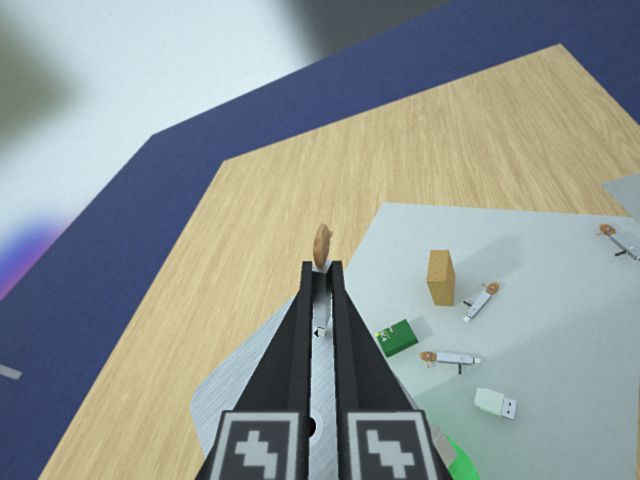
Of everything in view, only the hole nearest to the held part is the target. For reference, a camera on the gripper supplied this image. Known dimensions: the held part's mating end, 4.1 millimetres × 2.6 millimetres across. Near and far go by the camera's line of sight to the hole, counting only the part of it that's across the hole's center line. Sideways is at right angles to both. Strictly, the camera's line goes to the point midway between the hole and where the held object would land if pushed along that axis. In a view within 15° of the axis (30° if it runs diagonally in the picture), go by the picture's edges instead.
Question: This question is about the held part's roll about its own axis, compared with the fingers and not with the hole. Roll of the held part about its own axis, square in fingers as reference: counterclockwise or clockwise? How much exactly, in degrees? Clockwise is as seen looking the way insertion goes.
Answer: Can't tell exactly from this view: somewhere between 36.0 deg clockwise and 5.0 deg clockwise. I'd look again from closer, or from another side.
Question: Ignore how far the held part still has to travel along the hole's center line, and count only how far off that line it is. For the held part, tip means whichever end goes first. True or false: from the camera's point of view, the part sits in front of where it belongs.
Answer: True
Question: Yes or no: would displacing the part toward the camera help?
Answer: No
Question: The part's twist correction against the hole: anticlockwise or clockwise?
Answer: The twist correction is clockwise.
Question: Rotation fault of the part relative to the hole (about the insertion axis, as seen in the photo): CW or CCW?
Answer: CCW
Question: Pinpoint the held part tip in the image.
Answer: [322, 332]
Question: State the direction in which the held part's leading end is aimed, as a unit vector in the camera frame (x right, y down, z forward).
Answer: [0.01, 0.82, 0.57]
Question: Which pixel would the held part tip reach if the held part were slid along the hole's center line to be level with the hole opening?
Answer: [323, 333]
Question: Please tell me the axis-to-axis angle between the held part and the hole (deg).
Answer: 25.9
